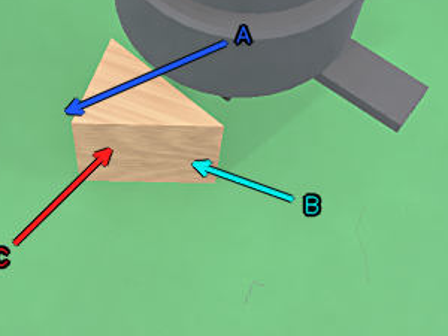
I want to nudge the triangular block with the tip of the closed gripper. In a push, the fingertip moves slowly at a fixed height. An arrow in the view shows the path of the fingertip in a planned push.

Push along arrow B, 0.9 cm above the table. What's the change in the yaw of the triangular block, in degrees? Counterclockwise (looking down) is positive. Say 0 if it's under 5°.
0
